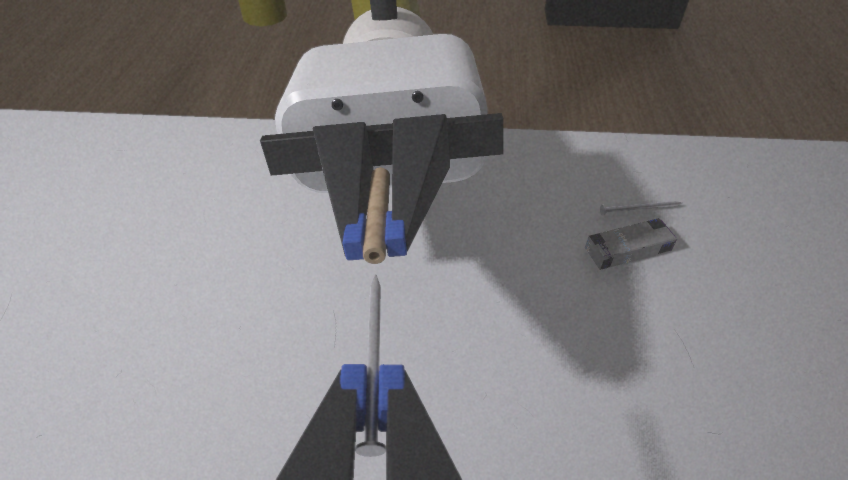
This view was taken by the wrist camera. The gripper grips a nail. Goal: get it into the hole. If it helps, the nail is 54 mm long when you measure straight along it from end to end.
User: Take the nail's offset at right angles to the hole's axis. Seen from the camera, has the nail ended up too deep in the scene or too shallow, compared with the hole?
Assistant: Too shallow

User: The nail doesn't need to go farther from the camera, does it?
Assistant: Yes, it does.

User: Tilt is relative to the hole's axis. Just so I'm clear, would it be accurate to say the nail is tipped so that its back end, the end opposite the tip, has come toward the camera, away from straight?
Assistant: No

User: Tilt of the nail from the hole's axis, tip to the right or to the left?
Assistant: Left

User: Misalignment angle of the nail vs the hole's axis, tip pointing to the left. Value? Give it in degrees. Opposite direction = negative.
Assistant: +2

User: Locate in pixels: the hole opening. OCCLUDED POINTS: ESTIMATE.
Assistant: (374, 256)

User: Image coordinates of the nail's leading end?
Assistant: (375, 274)

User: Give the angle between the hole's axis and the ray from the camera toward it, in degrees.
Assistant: 39

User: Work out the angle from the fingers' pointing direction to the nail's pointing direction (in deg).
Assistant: 20

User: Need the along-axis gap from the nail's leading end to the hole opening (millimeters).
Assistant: 10.4

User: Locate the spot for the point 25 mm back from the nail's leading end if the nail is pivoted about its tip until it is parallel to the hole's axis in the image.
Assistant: (371, 335)

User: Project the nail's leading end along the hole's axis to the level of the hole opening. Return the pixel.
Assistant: (377, 253)
